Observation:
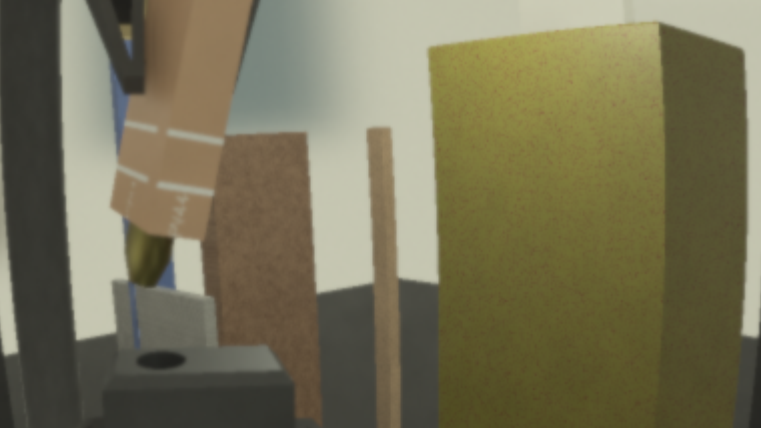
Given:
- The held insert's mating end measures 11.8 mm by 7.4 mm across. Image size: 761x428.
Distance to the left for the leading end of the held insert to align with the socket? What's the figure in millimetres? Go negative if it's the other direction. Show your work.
Tip at x=142, y=282, socket at x=161, y=360
Gap along the axis ≈ 10.6 mm
Pushed straight in, it lands at x=144, y=345
Its miss has a component of 16.5 px to the left
Scale that way ≈ 6.2 px/mm
Offset = 16.5 / 6.2 = 2.7 mm
So: -2.7
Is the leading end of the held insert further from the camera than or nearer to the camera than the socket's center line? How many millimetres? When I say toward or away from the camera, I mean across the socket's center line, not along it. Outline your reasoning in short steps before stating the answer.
Tip at x=142, y=282, socket at x=161, y=360
Gap along the axis ≈ 10.6 mm
Pushed straight in, it lands at x=144, y=345
Its miss has a component of 15.0 px further from the camera
Scale that way ≈ 1.39 px/mm
Offset = 15.0 / 1.39 = 10.8 mm
So: further, 10.8 mm
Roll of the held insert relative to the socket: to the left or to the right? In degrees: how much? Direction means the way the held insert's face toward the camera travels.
right, 17 degrees
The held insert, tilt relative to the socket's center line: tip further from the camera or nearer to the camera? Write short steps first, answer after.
If it were straight, the held insert would be seen about 82° from end-on
It's seen about 78° from end-on
Its back end leans 82 - 78 = 4° nearer to the camera, so its tip points further from the camera
So: further
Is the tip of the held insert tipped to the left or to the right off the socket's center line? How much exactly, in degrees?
left, 11 degrees
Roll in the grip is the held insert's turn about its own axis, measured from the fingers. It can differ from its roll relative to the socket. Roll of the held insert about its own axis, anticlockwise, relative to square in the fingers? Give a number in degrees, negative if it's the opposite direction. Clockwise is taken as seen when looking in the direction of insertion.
16
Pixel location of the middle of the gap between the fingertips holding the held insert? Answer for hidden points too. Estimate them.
x=179, y=85
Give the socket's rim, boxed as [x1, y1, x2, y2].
[135, 351, 186, 369]
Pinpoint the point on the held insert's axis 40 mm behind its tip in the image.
x=187, y=42
